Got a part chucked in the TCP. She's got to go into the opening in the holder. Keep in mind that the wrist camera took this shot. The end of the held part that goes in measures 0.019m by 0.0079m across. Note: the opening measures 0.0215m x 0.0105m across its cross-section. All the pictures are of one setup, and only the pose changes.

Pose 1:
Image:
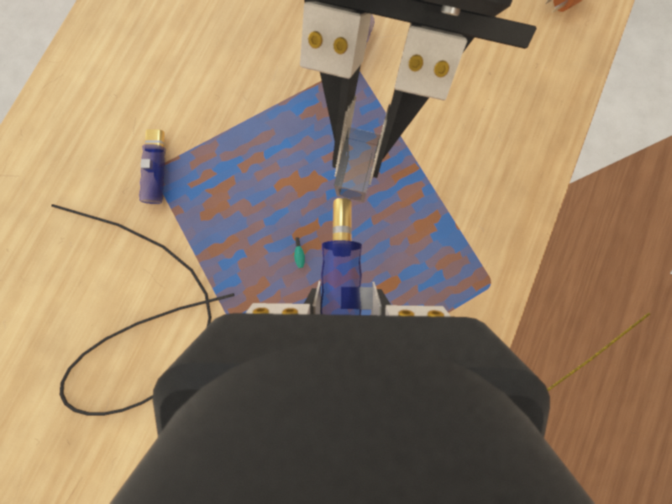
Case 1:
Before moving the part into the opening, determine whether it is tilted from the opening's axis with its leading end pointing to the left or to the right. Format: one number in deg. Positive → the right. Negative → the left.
-12

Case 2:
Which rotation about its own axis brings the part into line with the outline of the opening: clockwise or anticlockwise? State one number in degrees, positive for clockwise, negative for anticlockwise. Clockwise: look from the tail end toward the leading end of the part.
0

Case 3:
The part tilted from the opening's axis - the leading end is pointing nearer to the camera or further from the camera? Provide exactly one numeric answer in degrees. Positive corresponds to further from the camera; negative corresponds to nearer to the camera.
12
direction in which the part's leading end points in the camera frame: [0.02, -0.98, 0.19]
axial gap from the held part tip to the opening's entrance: 6 mm

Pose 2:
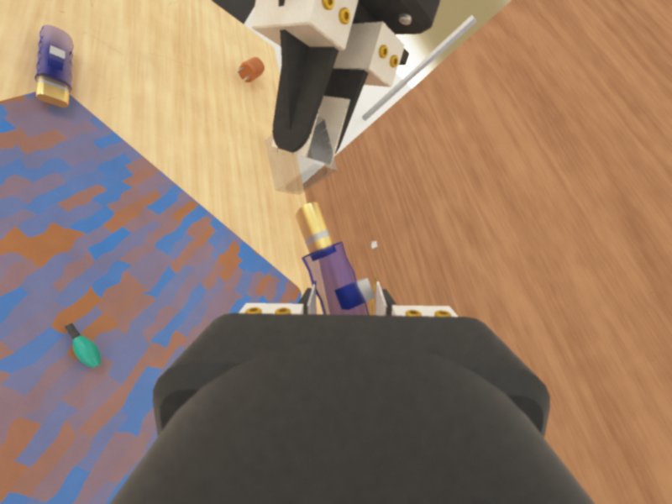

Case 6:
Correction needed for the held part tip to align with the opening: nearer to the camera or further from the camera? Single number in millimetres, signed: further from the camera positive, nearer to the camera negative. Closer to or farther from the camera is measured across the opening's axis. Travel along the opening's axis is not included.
-3

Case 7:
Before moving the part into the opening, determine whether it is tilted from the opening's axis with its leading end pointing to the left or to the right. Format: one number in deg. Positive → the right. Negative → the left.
-8

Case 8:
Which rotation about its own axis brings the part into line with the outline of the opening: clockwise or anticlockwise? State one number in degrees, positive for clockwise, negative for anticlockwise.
33

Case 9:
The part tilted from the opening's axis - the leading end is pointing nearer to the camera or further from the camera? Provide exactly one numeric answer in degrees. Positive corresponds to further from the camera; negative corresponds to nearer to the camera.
-9
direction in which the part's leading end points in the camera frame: [-0.36, -0.93, 0.01]
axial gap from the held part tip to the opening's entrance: 11 mm

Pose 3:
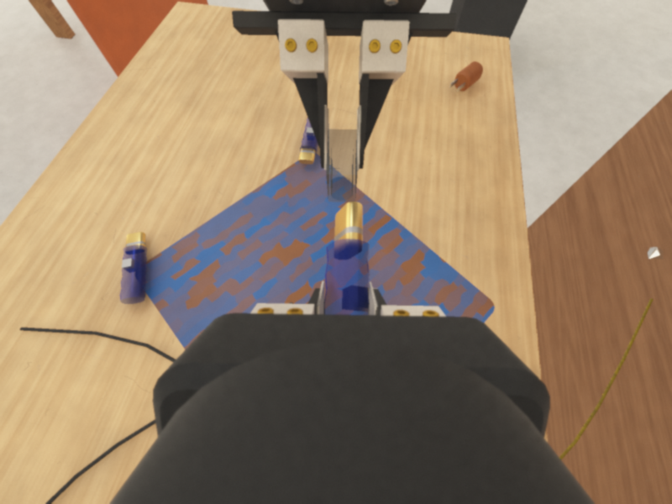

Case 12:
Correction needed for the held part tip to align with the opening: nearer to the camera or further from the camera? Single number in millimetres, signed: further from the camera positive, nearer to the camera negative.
-2

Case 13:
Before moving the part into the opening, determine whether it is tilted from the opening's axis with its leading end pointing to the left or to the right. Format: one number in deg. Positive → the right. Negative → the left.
1

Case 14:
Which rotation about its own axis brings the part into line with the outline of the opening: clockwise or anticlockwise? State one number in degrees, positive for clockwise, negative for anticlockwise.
-25

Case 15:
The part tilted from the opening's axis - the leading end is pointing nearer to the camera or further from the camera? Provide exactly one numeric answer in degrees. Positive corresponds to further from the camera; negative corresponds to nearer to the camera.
0
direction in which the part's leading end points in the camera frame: [0.03, -0.94, 0.33]
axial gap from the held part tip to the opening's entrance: 10 mm
